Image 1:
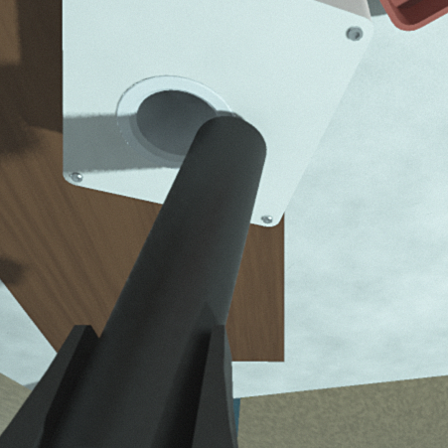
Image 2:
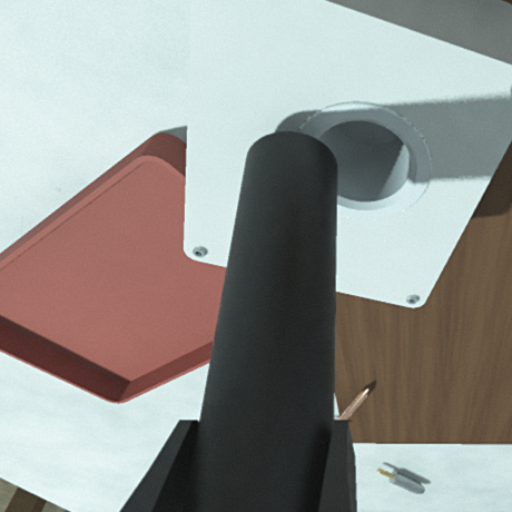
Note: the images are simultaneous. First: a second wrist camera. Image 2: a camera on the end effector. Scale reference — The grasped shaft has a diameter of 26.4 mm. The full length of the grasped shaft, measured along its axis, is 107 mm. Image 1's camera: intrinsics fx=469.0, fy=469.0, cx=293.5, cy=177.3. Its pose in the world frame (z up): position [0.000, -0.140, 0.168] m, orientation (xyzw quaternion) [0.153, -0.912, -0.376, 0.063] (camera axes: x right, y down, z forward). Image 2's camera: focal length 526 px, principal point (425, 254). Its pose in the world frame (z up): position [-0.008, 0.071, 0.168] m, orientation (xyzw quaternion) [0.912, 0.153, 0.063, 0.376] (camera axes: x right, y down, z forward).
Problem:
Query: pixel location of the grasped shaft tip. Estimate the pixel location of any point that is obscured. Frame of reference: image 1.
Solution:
(230, 147)
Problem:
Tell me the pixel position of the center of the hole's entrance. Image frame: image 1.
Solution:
(177, 128)
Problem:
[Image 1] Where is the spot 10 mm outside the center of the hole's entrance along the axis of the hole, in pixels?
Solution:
(172, 146)
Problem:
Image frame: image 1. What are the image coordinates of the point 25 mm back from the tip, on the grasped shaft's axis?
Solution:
(215, 191)
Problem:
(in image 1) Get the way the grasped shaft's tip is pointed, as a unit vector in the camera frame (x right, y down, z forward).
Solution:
[0.09, -0.61, 0.78]
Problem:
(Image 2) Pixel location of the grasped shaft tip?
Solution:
(292, 167)
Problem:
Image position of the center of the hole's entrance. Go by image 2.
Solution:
(361, 167)
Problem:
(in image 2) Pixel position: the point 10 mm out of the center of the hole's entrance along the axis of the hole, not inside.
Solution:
(358, 187)
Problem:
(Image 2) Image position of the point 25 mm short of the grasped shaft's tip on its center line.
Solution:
(286, 231)
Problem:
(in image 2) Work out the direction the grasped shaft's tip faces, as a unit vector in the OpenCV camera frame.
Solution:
[-0.09, -0.78, 0.62]
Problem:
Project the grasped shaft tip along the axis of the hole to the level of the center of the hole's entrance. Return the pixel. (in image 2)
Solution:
(296, 156)
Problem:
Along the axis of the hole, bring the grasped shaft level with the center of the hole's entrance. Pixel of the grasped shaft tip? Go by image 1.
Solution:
(232, 137)
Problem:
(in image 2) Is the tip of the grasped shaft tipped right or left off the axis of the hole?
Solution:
left
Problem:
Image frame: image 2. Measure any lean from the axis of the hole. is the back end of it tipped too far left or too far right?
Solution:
right
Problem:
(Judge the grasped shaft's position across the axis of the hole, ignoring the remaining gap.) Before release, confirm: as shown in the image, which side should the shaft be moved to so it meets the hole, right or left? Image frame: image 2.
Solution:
Right
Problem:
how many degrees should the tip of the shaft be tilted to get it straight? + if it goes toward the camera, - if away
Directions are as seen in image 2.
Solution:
-5°
